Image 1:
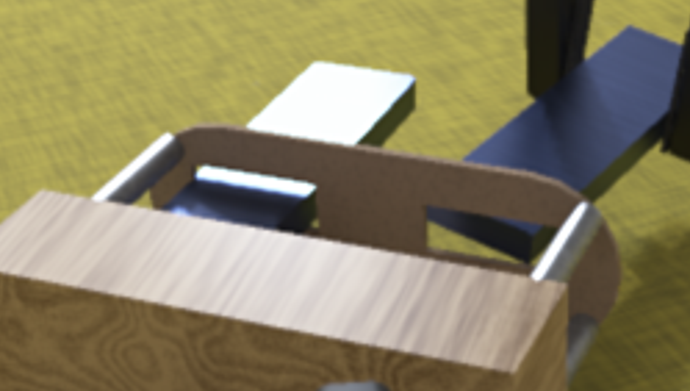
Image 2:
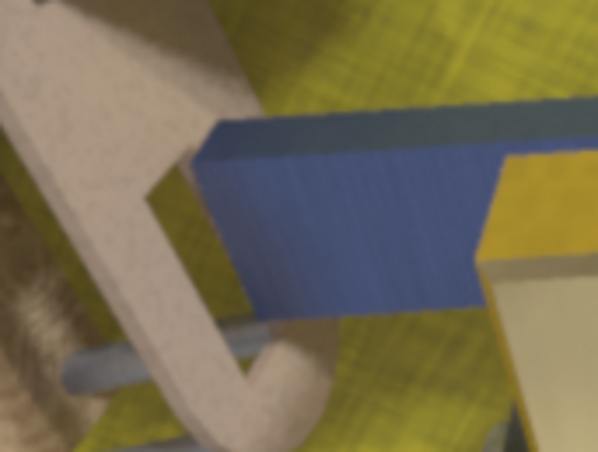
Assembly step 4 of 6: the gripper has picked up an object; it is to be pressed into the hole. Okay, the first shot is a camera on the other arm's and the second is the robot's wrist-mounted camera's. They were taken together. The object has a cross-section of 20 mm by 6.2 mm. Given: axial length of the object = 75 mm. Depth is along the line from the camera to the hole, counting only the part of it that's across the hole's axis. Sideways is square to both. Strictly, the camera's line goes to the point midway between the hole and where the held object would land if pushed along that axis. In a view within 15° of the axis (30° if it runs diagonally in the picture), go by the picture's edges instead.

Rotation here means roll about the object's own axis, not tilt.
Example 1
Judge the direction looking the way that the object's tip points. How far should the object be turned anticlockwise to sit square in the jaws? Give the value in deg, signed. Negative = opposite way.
0
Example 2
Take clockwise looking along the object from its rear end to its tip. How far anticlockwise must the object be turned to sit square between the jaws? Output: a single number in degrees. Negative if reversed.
0
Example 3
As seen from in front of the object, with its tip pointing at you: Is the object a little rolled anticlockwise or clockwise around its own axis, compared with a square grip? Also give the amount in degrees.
0 degrees
